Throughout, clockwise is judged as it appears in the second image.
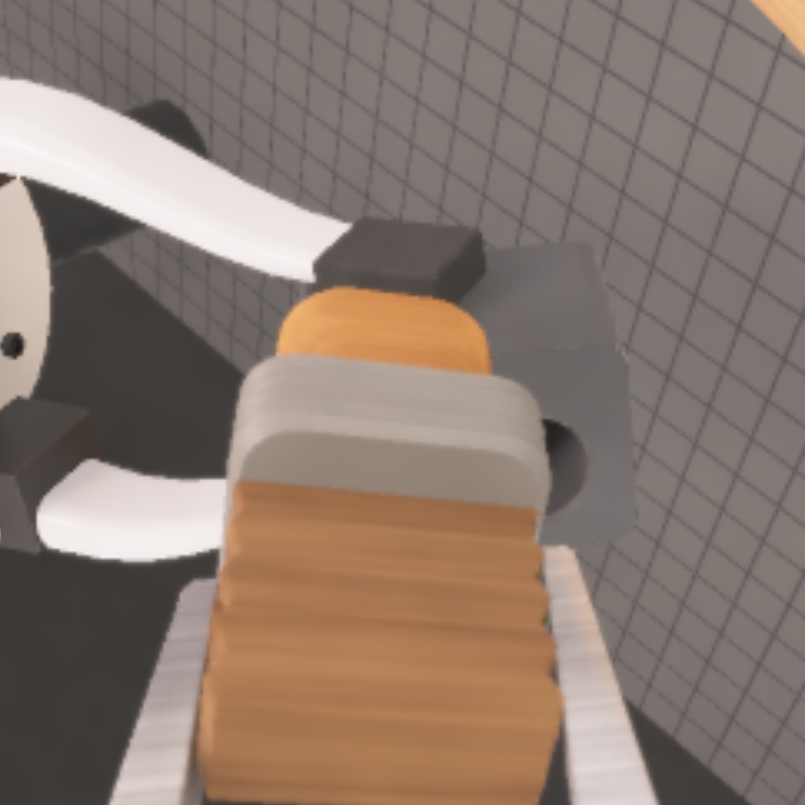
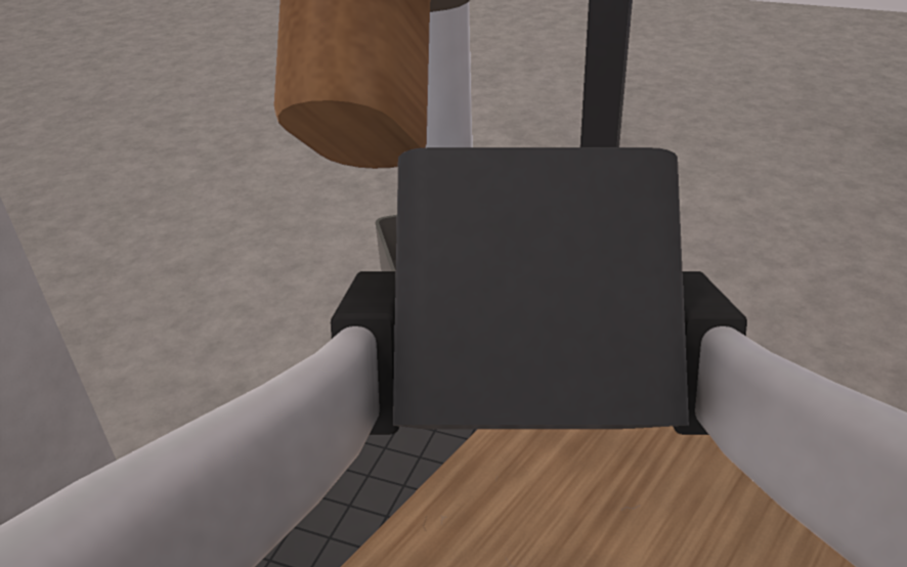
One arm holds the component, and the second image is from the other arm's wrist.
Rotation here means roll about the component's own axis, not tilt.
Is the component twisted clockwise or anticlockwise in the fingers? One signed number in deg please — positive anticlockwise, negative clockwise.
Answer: +13
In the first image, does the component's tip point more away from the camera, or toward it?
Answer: Away
